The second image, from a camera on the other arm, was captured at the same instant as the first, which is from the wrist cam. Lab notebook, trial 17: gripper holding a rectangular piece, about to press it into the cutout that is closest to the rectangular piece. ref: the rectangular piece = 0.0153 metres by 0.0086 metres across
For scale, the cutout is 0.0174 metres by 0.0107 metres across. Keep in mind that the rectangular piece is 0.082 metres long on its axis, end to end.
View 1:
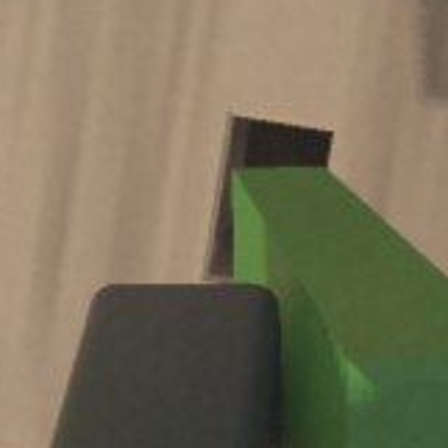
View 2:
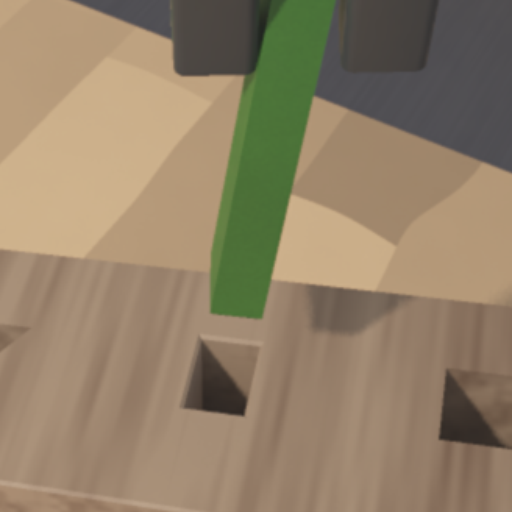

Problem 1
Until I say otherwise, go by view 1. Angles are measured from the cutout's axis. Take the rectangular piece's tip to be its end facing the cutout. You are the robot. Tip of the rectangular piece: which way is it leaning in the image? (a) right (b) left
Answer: b
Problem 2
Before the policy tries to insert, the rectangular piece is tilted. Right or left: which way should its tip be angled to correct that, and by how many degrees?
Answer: Right, 8 degrees
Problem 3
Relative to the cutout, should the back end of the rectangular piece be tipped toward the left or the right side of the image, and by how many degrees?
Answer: Toward the left side, 8 degrees
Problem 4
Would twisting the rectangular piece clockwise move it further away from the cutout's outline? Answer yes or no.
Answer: No
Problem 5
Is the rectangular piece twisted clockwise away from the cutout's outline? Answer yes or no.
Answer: No
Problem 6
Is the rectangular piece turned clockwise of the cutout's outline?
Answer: No.
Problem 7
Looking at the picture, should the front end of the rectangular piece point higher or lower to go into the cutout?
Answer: higher
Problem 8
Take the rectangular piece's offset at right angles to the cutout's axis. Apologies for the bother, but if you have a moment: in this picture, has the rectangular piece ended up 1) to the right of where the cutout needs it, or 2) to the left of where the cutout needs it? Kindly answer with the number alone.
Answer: 1
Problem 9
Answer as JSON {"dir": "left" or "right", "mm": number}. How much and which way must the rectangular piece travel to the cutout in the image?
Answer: {"dir": "left", "mm": 2.0}
